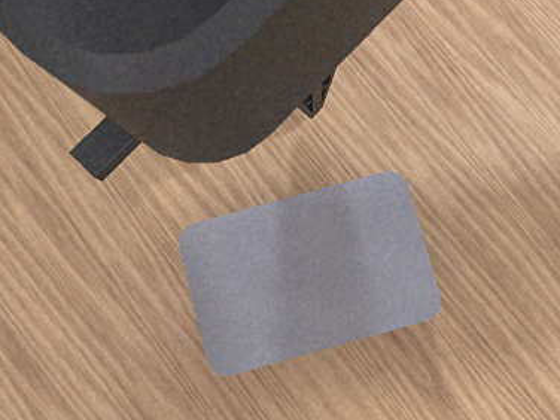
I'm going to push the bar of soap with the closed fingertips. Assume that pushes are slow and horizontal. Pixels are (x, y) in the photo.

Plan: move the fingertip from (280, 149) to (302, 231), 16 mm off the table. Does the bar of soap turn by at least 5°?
No.
